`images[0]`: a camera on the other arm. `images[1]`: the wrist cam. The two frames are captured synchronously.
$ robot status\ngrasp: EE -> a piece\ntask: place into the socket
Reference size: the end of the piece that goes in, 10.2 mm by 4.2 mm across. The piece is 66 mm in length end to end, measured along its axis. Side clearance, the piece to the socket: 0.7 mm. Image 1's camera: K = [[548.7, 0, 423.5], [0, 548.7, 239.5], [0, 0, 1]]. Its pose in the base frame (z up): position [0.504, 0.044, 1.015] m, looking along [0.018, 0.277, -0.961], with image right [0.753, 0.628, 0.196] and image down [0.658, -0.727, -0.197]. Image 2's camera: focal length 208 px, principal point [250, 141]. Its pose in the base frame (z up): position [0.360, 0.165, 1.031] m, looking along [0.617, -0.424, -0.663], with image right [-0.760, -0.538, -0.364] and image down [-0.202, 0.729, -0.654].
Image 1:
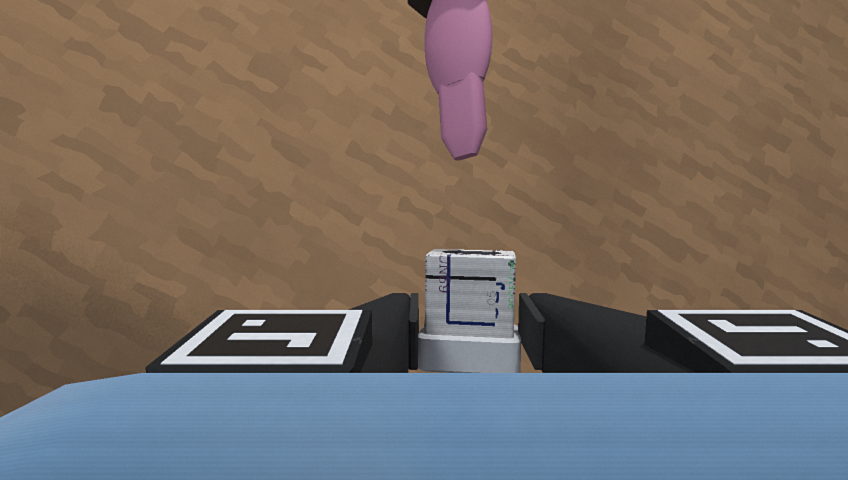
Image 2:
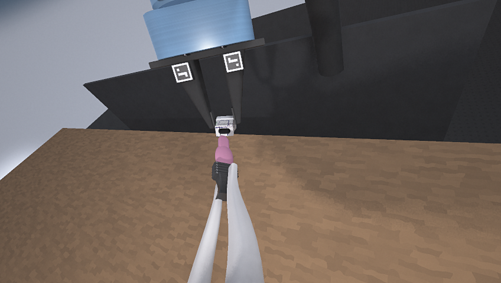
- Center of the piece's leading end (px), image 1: [465, 156]
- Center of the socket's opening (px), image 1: [471, 252]
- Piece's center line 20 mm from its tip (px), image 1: [459, 66]
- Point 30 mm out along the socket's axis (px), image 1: [474, 108]
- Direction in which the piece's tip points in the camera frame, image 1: [0.05, 0.98, -0.21]
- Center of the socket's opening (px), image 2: [224, 131]
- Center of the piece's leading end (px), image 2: [223, 136]
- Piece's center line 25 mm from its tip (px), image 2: [224, 155]
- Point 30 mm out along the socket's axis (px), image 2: [221, 145]
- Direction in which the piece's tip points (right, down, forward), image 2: [-0.13, -0.69, 0.72]
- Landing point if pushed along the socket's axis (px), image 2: [225, 127]
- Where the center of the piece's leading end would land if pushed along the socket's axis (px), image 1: [463, 254]

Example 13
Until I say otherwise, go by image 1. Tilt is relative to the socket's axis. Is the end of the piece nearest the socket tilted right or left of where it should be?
right

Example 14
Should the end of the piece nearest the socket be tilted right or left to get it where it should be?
left

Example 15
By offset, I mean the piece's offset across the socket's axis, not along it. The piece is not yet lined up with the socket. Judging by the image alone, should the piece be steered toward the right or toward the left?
Toward the right

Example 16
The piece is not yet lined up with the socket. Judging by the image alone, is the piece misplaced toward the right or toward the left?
Toward the left

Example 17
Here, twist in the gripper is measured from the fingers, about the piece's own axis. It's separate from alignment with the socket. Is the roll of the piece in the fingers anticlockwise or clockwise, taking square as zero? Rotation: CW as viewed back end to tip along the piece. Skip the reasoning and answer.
Anticlockwise

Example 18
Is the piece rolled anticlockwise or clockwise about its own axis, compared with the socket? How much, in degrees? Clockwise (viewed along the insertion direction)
27° clockwise

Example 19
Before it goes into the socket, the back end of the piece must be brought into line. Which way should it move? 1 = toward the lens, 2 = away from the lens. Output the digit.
1

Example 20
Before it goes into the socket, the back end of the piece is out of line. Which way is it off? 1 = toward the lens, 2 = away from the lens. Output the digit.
2

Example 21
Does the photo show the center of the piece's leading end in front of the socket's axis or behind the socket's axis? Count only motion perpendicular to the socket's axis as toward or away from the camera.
In front
